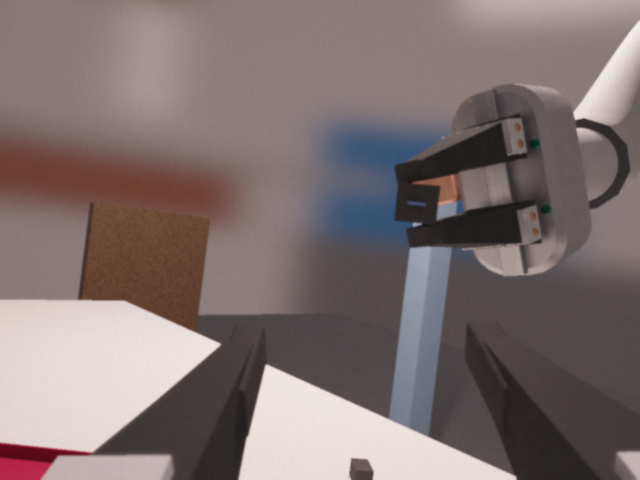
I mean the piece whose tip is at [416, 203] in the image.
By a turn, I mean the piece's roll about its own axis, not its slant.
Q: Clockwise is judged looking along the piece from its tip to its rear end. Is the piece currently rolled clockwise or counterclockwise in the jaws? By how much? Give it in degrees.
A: clockwise, 17 degrees
